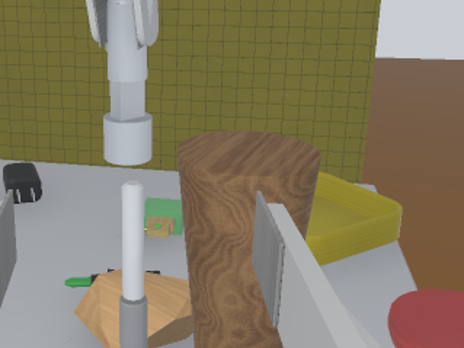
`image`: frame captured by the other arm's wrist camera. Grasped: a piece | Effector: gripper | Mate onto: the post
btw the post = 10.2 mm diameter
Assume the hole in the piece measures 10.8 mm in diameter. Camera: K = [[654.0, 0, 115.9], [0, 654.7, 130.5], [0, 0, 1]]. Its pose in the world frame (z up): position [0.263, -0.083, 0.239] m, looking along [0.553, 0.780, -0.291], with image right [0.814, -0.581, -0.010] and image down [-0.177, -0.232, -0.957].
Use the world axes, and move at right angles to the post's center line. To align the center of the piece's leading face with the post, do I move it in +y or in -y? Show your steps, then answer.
Move right ≈ 2.3 mm, along [0.80, -0.60, 0.00]
Move away from the camera ≈ 3.7 mm, along [0.60, 0.80, 0.00]
y: 2.3 × -0.6 + 3.7 × 0.8 = 1.6 mm
Final answer: +y
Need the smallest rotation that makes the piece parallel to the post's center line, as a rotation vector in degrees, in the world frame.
[0, 0, 0]
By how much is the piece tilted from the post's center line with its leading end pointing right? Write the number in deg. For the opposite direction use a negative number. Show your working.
Leading end at (127, 157)
50 mm back along its center line: (127, 43)
If it were straight, that would be at (127, 43)
The difference has a component of 0.0 px left
At about 2.41 px/mm, that's 0.0 / 2.41 = 0.0 mm
Its back end leans asin(0.0 / 50) = 0° that way
Final answer: 0
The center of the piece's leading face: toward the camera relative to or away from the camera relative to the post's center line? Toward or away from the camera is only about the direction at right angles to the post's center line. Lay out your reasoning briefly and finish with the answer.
Leading end at (127, 157), post at (133, 182)
Gap along the axis ≈ 13.3 mm
Pushed straight on, it lands at (127, 185)
Its miss has a component of 3.0 px toward the camera
Scale that way ≈ 0.83 px/mm
Offset = 3.0 / 0.83 = 3.6 mm
Final answer: toward
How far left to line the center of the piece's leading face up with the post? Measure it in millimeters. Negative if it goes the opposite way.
-2.3
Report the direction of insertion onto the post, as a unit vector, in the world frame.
[0.00, 0.00, -1.00]
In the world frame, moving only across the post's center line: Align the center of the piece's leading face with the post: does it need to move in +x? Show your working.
Move right ≈ 2.3 mm, along [0.80, -0.60, 0.00]
Move away from the camera ≈ 3.7 mm, along [0.60, 0.80, 0.00]
x: 2.3 × 0.8 + 3.7 × 0.6 = 4.1 mm
Final answer: yes
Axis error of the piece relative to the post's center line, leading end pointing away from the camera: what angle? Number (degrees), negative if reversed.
0
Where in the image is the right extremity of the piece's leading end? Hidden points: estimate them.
(151, 157)
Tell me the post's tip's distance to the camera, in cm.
29.5 cm
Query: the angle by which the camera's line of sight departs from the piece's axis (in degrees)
71°
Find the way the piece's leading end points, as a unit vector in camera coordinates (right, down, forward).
[0.01, 0.96, 0.29]
